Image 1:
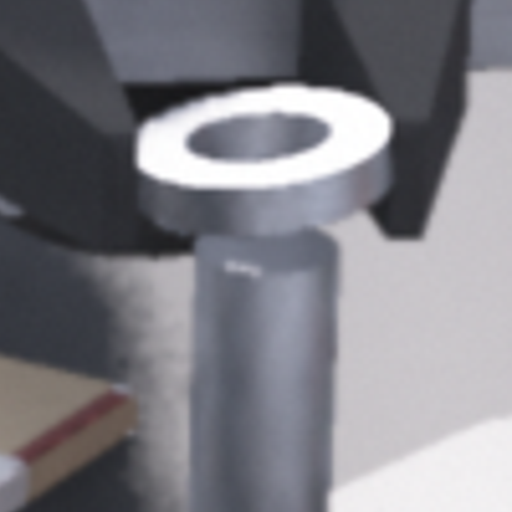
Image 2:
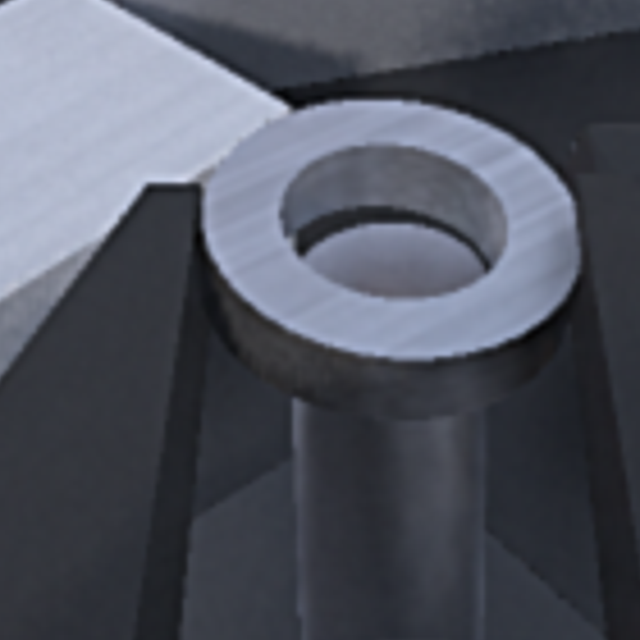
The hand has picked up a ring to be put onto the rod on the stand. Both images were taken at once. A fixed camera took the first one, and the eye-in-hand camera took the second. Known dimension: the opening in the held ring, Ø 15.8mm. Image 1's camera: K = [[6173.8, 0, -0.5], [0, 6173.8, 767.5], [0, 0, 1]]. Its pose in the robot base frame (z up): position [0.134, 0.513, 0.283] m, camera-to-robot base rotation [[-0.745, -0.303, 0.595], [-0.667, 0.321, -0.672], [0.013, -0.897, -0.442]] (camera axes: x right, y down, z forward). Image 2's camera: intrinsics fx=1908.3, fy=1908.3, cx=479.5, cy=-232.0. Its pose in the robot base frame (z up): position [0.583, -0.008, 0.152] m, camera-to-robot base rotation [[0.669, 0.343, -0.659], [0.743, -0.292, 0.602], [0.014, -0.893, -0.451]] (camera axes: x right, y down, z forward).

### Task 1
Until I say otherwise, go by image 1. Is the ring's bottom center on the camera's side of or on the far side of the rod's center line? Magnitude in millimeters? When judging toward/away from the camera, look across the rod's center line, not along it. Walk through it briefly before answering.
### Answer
Image 1: bottom at (263, 189), rod at (267, 246)
Image 2: bottom at (385, 281), rod at (389, 290)
Let g be the gap along the axis, d the offset away from image 1's camera, and s the offset to the right in image 1
s ≈ -0.6 mm
In image 1 it looks 5.7 mm out along the axis: 0.93 g + 0.36 d = 5.7
In image 2 it looks 0.6 mm out along the axis: 0.74 g - 0.66 d + 0.14 s = 0.6
Solving: g = 4.6 mm, d = 4.1 mm
Answer: 4.1 mm to the far side
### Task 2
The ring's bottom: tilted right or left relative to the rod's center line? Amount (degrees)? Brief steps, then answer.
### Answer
Bottom at (263, 189)
10 mm back along its center line: (255, 96)
If it were straight, that would be at (266, 96)
The difference has a component of 11.5 px left
At about 9.96 px/mm, that's 11.5 / 9.96 = 1.2 mm
Its back end leans asin(1.2 / 10) = 7° that way, so its bottom points right
Answer: 7 degrees right
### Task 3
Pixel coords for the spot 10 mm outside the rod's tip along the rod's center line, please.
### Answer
(271, 153)
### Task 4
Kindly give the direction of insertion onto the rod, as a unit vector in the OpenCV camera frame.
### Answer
[-0.01, 0.90, 0.44]
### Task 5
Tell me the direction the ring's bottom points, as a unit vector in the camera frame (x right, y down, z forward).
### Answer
[0.10, 0.89, 0.44]
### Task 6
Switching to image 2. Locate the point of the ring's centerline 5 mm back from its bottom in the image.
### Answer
(393, 225)
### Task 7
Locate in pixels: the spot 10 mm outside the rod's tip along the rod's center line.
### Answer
(388, 181)
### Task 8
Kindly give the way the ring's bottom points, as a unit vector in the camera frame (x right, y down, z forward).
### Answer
[-0.13, 0.88, 0.45]
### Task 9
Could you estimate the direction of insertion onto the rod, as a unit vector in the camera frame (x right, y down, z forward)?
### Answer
[-0.01, 0.89, 0.45]
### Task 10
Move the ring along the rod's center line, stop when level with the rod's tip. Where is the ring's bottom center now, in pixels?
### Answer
(386, 330)
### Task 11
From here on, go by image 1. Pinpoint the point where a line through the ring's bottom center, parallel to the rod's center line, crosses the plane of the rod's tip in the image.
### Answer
(262, 231)
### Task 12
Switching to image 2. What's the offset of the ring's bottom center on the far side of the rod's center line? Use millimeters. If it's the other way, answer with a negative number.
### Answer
-4.1
